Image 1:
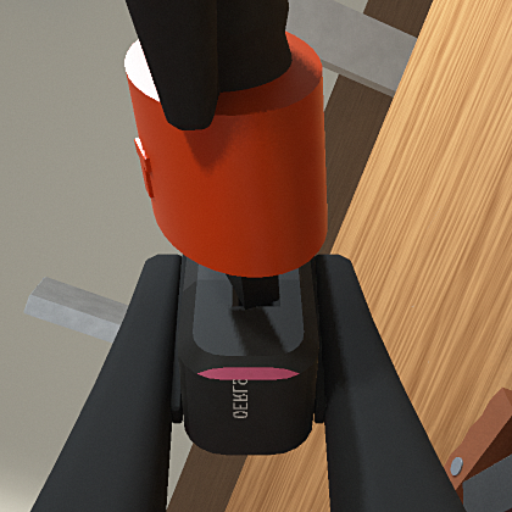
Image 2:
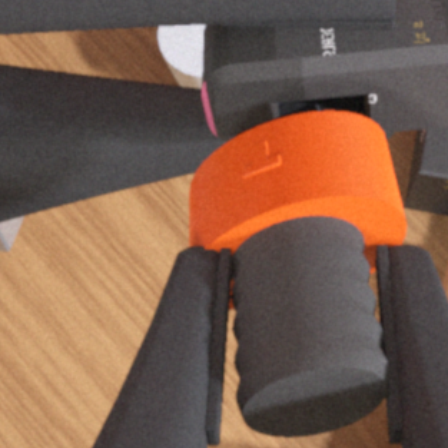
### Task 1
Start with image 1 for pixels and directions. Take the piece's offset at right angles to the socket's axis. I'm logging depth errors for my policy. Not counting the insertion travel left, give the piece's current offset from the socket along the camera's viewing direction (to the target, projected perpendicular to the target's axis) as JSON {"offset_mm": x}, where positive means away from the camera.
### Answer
{"offset_mm": -6.5}

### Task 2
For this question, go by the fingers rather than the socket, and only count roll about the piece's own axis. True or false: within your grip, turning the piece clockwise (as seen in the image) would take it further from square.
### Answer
False

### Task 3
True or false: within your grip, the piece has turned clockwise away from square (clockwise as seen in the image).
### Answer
False

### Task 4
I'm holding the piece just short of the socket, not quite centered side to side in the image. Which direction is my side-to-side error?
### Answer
Leftward.

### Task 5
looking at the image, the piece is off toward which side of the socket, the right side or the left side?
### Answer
the left side

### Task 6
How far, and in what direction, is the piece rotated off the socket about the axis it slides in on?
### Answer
18.7 degrees counterclockwise

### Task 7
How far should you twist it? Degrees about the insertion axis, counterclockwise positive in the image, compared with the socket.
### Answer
-18.7

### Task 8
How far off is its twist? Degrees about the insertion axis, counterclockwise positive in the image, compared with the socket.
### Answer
+18.7

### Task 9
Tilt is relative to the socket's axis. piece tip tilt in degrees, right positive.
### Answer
5.3

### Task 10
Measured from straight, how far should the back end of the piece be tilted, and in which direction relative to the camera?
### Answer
2.9°, toward the camera

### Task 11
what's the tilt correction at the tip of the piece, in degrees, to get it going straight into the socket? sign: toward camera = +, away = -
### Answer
-2.9°
